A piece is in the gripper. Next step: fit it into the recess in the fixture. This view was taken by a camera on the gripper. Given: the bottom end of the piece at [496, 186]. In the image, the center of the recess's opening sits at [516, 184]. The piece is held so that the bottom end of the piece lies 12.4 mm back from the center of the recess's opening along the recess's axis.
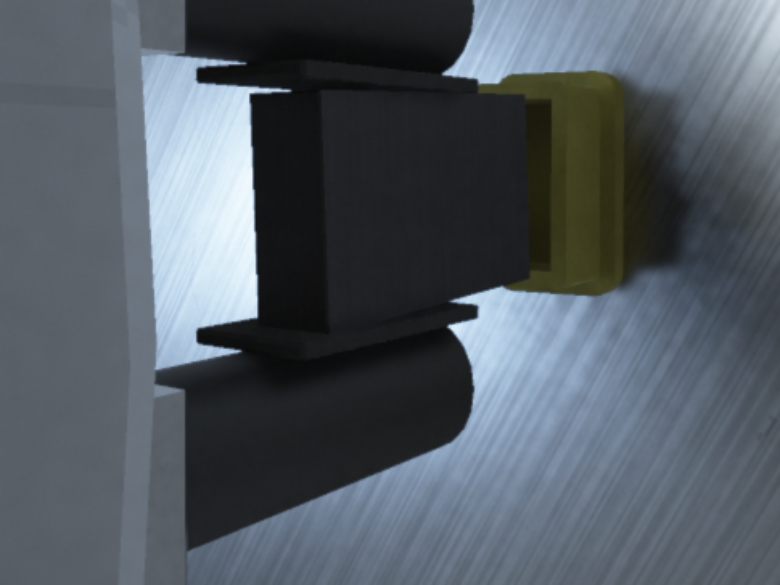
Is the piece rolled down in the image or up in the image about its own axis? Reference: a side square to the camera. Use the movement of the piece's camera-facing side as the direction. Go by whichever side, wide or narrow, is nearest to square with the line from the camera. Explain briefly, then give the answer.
Across its leading end, its midline runs from [494, 95] to [499, 276]
Square to the camera, that would run from [486, 96] to [507, 276]
So it's rolled about 7° down in the image
Answer: down
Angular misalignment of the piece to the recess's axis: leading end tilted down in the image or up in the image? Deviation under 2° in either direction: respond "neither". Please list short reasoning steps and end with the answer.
Leading end at [496, 186]
20 mm back along its center line: [346, 204]
If it were straight, that would be at [365, 191]
The difference has a component of 11.8 px down in the image
At about 12.37 px/mm, that's 11.8 / 12.37 = 1.0 mm
Its back end leans asin(1.0 / 20) = 3° that way, so its leading end points up in the image
Answer: up
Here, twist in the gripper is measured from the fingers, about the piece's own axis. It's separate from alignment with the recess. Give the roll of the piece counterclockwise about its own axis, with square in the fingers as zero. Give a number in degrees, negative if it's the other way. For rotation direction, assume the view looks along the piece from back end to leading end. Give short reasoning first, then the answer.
Across its leading end, its midline runs from [494, 95] to [499, 276]
Square in the fingers, that would run from [494, 95] to [499, 276]
So it's rolled about 0°
Answer: 0
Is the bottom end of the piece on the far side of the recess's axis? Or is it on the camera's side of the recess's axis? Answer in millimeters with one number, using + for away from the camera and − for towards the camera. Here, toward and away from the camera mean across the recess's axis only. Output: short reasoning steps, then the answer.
Leading end at [496, 186], recess at [516, 184]
Gap along the axis ≈ 12.4 mm
Pushed straight in, it lands at [554, 183]
Its miss has a component of 38.7 px towards the camera
Scale that way ≈ 7.74 px/mm
Offset = 38.7 / 7.74 = 5.0 mm
Answer: -5.0
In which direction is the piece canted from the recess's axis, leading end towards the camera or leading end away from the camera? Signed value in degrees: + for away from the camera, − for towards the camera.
-6
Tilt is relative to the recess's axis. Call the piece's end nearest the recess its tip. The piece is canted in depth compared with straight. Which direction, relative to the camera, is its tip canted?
Toward the camera
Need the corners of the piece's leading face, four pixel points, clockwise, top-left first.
[463, 96], [526, 94], [530, 278], [469, 273]
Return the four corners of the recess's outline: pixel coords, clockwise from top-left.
[482, 100], [551, 98], [550, 271], [481, 267]
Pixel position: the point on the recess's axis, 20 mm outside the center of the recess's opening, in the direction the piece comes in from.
[408, 189]
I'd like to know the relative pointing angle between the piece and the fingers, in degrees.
3°
